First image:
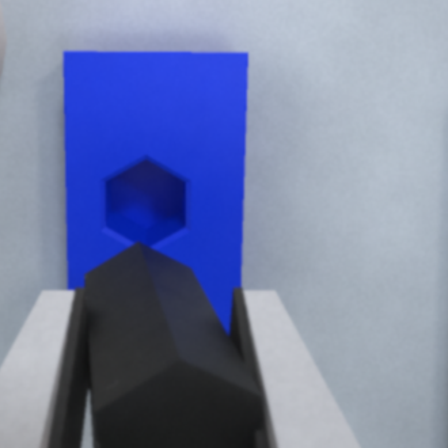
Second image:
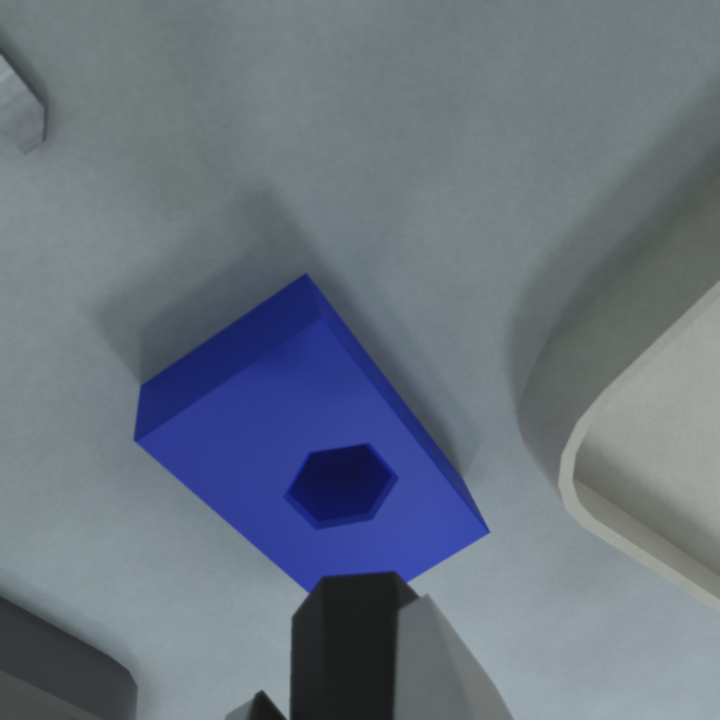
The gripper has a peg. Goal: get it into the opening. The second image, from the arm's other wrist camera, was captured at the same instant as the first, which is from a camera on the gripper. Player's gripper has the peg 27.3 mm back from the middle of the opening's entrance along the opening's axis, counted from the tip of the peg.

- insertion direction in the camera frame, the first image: [0.00, -0.16, 0.99]
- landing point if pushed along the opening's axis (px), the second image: [323, 465]
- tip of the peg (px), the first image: [138, 299]

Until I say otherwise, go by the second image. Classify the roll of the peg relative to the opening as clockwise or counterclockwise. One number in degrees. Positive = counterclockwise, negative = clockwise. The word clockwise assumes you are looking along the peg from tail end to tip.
0.4
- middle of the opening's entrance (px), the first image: [145, 205]

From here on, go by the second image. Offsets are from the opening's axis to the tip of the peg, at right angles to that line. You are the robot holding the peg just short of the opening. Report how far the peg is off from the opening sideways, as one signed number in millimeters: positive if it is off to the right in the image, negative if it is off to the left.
-2 mm

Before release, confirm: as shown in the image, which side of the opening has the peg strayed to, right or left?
Left
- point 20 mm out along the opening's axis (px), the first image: [142, 241]

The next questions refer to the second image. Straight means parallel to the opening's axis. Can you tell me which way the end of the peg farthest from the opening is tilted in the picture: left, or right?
Left
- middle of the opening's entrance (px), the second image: [341, 487]
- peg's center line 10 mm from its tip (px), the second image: [366, 694]

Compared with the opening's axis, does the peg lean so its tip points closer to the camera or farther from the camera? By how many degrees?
closer, 2.3°

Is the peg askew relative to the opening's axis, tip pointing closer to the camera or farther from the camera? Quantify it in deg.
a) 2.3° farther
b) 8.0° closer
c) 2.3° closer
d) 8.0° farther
c
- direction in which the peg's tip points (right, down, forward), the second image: [-0.06, -0.57, 0.82]

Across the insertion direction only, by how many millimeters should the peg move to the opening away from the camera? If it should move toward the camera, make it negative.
+5 mm
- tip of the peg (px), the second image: [360, 611]
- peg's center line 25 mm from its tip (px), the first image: [171, 418]
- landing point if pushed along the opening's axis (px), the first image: [143, 236]
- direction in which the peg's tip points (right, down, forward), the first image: [-0.15, -0.17, 0.97]

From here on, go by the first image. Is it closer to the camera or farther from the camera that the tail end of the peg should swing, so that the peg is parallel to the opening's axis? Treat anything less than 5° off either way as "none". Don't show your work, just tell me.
none

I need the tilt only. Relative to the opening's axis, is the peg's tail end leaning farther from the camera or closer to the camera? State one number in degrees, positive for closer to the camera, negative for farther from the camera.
-0.4
